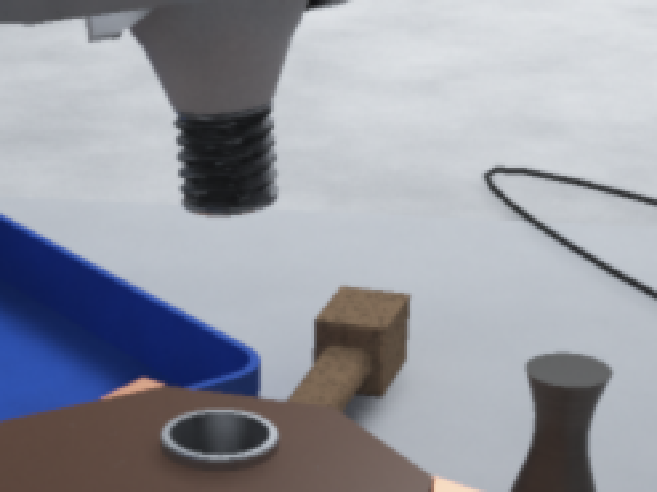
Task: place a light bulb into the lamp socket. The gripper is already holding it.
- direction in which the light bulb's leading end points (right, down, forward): [0.09, 0.86, 0.51]
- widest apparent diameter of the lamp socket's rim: 101 px
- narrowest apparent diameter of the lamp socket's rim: 43 px
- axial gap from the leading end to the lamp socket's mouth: 42.0 mm
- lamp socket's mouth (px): (219, 433)
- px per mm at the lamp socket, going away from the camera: 2.4
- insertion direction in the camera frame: [0.01, 0.85, 0.53]
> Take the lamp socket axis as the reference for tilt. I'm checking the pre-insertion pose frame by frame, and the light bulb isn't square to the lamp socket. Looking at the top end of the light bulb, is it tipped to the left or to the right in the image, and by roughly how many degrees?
To the left, about 4.7°
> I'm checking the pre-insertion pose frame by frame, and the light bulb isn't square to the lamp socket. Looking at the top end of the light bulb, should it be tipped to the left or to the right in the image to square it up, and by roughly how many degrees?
To the right, about 4.7°
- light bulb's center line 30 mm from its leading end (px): (216, 17)
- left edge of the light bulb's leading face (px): (184, 205)
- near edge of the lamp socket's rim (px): (219, 455)
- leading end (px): (230, 202)
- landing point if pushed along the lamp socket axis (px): (228, 429)
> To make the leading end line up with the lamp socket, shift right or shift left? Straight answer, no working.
left
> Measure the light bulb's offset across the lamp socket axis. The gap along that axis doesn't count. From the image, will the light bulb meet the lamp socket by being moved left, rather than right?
Yes
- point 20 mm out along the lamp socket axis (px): (220, 328)
